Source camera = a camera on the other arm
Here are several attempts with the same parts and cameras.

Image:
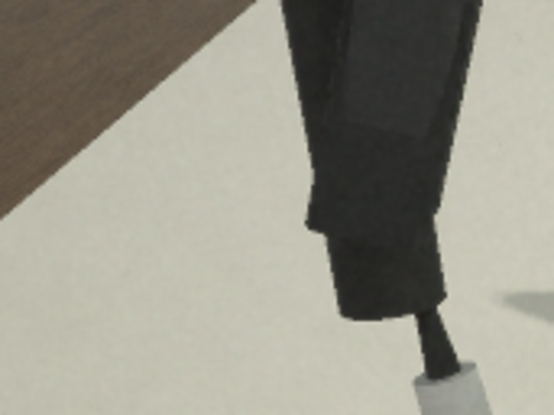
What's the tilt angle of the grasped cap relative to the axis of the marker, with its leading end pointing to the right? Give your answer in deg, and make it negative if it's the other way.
-7
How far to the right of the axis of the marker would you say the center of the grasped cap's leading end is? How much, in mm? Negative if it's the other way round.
-3.8
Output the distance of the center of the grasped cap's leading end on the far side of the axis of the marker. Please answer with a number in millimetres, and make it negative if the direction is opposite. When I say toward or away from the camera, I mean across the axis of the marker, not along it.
0.6
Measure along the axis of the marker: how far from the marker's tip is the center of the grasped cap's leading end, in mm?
1.2 mm

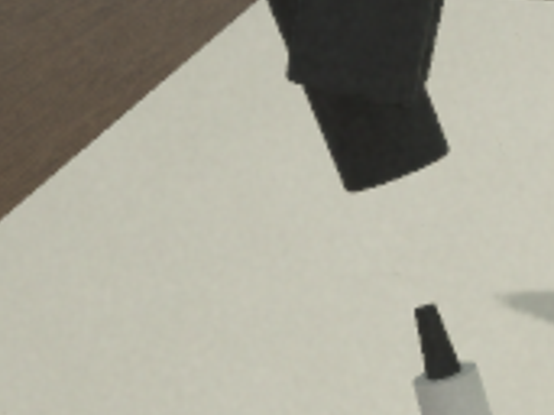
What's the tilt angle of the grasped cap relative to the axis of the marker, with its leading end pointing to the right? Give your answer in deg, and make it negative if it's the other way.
6
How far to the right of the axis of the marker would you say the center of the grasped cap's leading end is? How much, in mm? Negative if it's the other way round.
1.7
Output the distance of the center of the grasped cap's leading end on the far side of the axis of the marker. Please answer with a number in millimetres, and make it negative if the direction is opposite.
-0.7
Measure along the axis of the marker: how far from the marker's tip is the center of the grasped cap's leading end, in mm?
17.7 mm

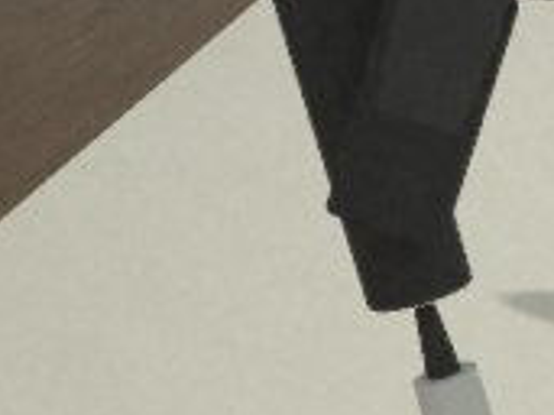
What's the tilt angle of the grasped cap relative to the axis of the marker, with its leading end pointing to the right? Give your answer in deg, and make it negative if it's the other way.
0
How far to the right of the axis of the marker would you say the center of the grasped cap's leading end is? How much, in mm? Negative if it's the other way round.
0.0
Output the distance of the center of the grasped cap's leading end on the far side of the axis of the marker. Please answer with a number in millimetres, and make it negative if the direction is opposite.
0.0
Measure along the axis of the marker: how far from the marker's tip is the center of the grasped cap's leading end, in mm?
1.8 mm

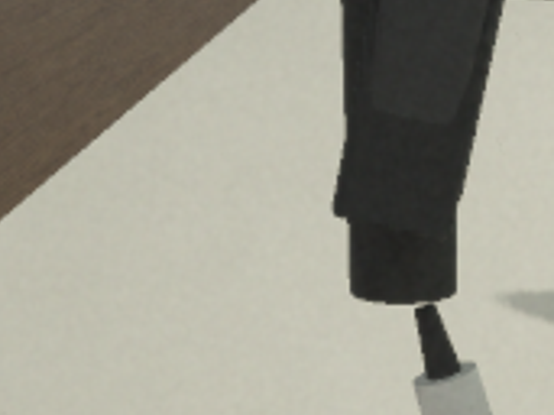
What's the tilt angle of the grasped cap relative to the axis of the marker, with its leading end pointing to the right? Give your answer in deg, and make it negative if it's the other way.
-15
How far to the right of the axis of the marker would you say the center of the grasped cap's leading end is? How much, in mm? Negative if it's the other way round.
-2.1
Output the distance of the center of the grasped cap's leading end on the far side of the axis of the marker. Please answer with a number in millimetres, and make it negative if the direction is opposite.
3.4
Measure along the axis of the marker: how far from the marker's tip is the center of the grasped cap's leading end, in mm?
2.0 mm

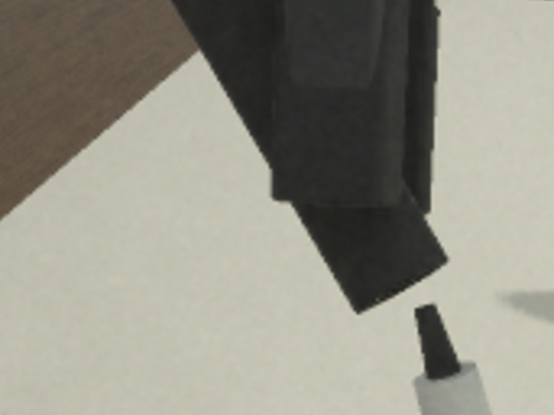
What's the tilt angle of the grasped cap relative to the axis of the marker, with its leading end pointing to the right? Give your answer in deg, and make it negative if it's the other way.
14
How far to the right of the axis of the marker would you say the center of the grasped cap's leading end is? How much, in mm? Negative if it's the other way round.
-2.0
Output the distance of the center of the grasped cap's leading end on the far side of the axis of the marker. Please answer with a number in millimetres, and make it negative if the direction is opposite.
1.0
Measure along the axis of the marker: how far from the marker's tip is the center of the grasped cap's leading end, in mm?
3.1 mm

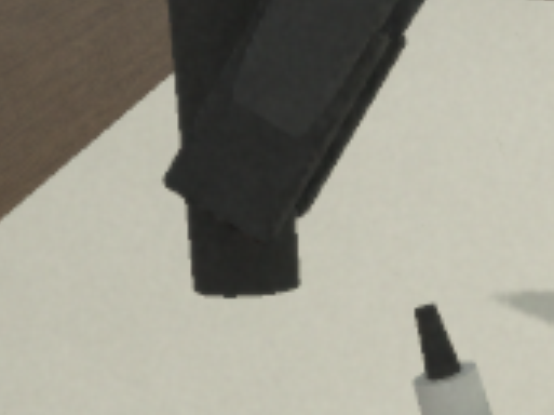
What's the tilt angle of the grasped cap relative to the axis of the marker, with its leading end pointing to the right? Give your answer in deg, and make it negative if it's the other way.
-14
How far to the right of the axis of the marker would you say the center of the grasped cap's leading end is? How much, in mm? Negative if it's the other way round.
-21.3
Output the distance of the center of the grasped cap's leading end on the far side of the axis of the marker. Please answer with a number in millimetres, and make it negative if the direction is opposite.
9.9
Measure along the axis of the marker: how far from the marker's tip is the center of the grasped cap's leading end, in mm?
7.3 mm
